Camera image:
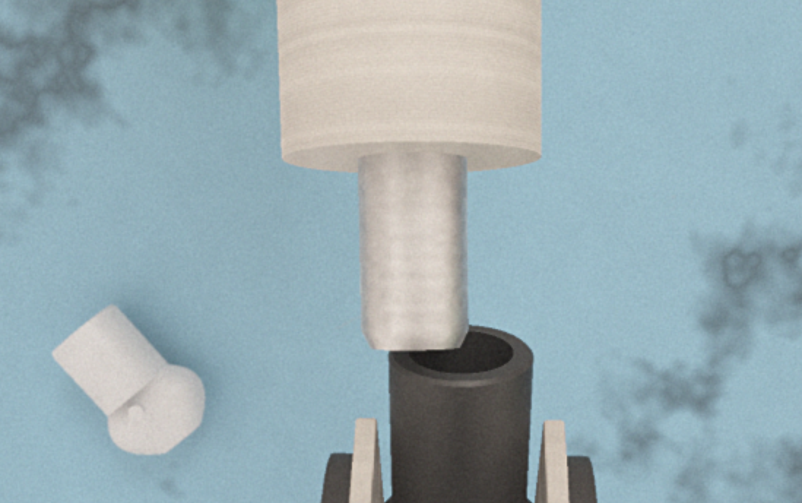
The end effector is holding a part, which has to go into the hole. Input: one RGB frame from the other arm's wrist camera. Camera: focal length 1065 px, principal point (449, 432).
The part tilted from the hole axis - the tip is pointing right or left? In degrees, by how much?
right, 1°
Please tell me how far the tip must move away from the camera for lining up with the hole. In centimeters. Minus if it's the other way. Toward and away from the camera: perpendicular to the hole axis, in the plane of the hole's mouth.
0.32
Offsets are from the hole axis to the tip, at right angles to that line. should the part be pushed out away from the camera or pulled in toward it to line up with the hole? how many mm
pushed out away from the camera, 3.2 mm
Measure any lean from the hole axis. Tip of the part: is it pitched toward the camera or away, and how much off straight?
Toward, 21°
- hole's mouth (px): (460, 351)
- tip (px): (415, 347)
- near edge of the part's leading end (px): (413, 350)
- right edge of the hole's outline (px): (513, 351)
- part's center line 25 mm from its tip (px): (411, 80)
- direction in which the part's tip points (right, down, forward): [0.01, 0.99, 0.13]
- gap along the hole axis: 0.18 cm
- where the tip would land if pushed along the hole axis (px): (415, 364)
